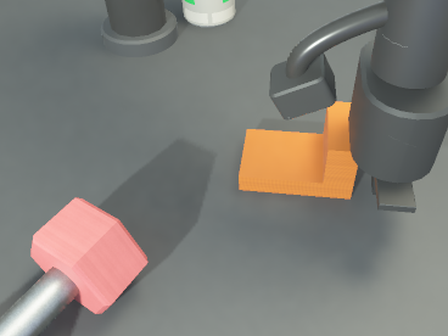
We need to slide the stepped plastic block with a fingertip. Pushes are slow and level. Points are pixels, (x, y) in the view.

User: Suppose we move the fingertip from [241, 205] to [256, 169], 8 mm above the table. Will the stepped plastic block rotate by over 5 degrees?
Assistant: Yes.
